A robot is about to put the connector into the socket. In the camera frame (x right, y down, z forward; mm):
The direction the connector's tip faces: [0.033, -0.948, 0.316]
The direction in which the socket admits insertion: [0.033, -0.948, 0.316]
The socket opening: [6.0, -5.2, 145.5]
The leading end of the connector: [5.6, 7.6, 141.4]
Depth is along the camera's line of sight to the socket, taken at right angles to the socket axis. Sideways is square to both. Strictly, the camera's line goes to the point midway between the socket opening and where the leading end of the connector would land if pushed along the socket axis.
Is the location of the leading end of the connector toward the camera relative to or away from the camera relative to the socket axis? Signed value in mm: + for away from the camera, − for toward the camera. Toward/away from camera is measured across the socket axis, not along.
0.2
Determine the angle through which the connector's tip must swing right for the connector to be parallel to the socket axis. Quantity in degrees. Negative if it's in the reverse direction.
0
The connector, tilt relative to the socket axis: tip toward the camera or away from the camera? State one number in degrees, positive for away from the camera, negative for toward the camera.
0
